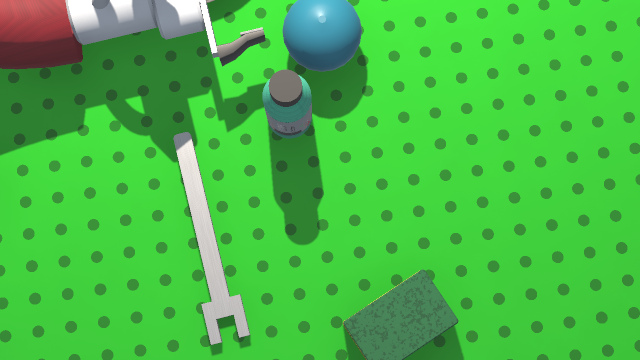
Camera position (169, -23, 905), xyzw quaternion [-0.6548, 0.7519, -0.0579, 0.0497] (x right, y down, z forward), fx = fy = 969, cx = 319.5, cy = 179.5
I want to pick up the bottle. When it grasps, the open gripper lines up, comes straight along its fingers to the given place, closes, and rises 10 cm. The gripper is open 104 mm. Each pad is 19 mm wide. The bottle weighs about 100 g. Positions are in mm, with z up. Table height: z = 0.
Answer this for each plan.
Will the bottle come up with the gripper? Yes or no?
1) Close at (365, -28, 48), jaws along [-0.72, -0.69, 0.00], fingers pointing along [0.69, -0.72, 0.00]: Yes
